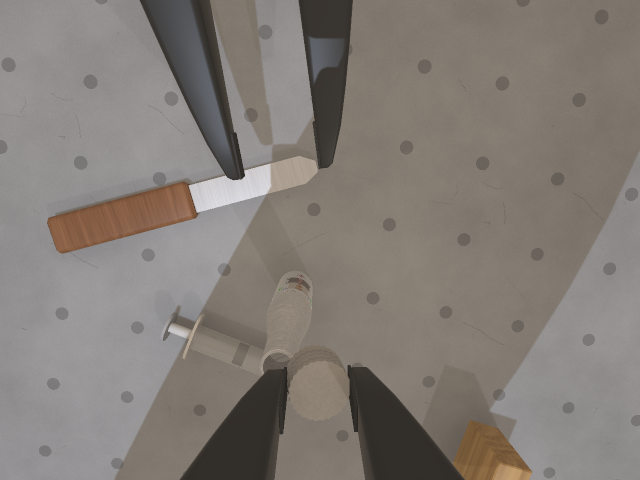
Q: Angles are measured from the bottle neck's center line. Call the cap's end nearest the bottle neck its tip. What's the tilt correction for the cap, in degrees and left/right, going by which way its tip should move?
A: 7.8° right
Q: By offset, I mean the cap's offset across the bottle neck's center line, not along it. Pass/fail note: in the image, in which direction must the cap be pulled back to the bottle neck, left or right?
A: Left
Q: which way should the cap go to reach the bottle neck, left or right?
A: left
